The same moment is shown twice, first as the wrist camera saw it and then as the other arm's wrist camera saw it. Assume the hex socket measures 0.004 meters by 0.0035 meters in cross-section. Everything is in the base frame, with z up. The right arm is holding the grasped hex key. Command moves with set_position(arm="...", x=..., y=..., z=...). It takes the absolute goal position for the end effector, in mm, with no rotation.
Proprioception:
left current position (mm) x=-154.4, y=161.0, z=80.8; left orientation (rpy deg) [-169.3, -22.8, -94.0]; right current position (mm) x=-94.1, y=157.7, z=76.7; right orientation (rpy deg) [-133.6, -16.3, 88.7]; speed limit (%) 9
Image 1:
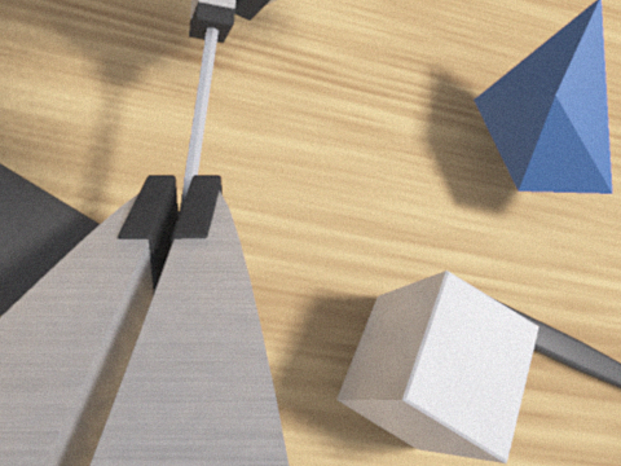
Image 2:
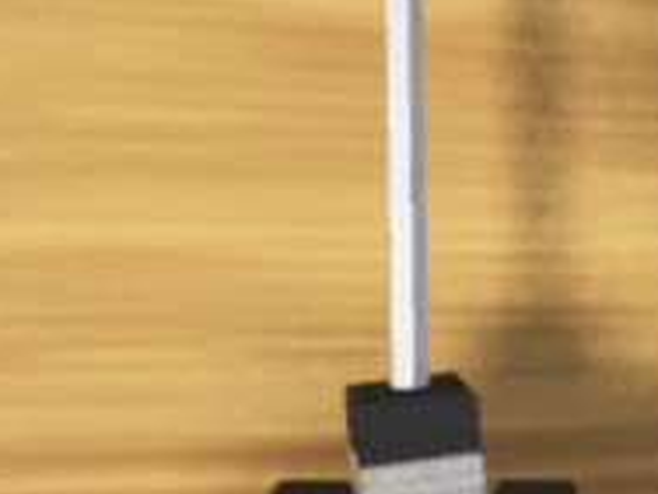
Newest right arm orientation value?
[-133.6, -16.3, 88.7]
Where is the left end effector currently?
x=-154.4, y=161.0, z=80.8
